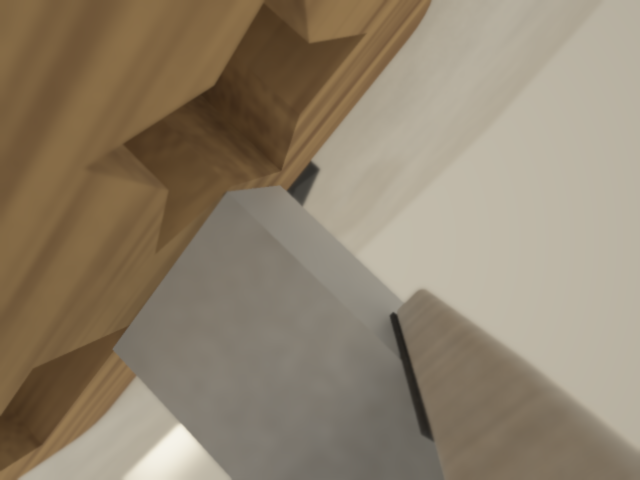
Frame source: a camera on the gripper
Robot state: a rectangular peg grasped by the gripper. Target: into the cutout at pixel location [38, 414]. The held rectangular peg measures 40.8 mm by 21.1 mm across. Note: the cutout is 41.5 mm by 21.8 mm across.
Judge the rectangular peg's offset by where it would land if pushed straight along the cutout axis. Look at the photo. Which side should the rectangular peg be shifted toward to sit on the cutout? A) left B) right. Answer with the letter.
A
